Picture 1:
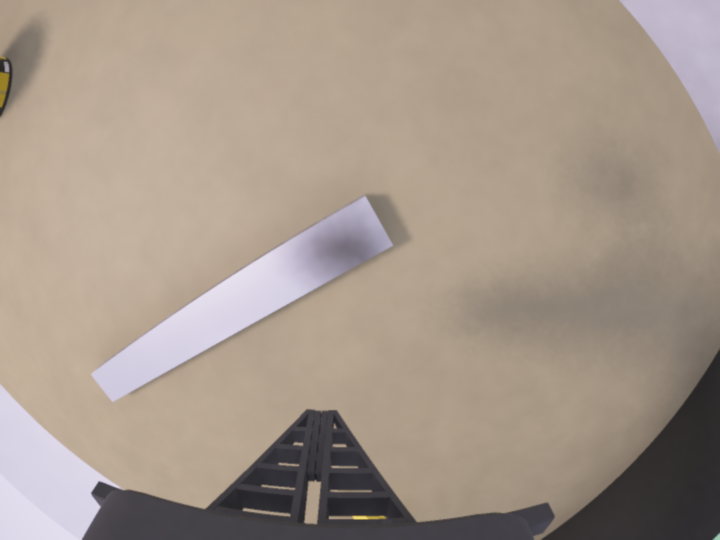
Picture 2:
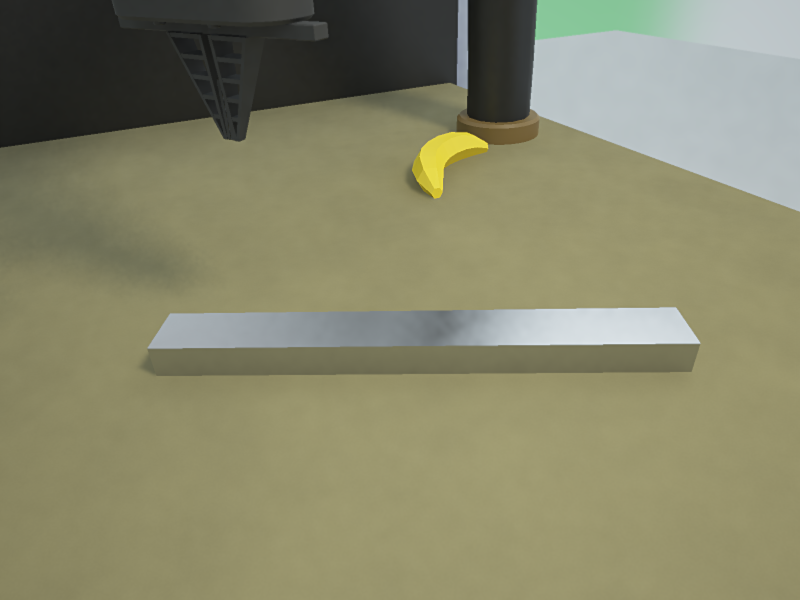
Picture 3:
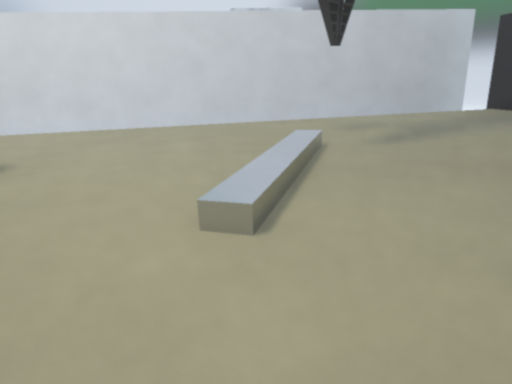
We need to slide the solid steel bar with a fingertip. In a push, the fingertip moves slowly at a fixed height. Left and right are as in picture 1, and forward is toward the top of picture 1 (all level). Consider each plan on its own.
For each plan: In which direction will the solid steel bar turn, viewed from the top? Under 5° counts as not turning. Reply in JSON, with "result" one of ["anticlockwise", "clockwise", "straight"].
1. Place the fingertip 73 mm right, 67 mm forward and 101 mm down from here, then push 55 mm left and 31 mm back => {"result": "straight"}
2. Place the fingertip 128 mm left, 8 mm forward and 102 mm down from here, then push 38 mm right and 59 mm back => {"result": "anticlockwise"}
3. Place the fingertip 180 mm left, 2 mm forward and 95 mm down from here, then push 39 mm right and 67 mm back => {"result": "anticlockwise"}
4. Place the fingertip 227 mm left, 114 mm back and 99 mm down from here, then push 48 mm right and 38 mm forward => {"result": "straight"}
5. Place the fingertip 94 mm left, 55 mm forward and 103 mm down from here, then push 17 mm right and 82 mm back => {"result": "clockwise"}
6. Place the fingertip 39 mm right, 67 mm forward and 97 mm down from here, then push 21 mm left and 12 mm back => {"result": "straight"}
